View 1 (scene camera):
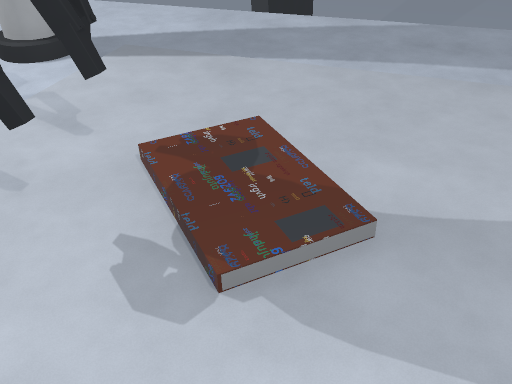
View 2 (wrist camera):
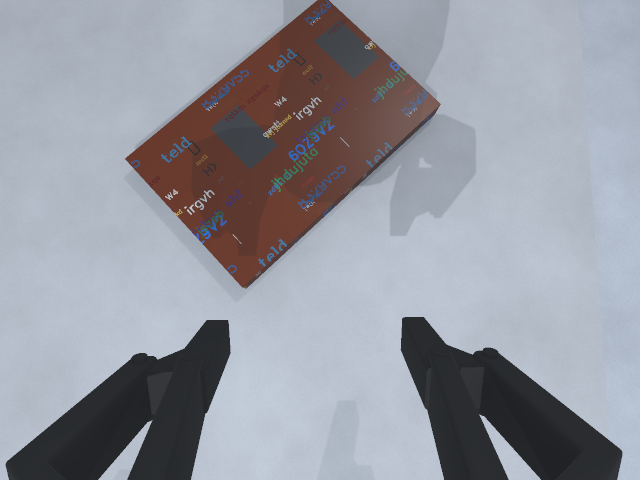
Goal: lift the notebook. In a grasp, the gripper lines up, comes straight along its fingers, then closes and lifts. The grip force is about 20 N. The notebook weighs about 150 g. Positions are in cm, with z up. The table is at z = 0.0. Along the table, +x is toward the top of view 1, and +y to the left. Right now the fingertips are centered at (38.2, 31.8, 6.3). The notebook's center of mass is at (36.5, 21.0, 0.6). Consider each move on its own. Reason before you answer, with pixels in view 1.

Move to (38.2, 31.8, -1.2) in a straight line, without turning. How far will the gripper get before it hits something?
Path of the gripper's tip: (62, 96) to (88, 197)
Height above the table: 6.3 cm to -1.2 cm
After 6.0 cm, a finger hits the table at (108, 152).
Answer: About 6.0 cm

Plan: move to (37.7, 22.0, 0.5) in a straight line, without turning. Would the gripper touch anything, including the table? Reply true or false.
Path of the gripper's tip: (62, 96) to (228, 177)
Height above the table: 6.3 cm to 0.5 cm
After 9.3 cm, a finger hits the notebook at (213, 137).
Answer: true
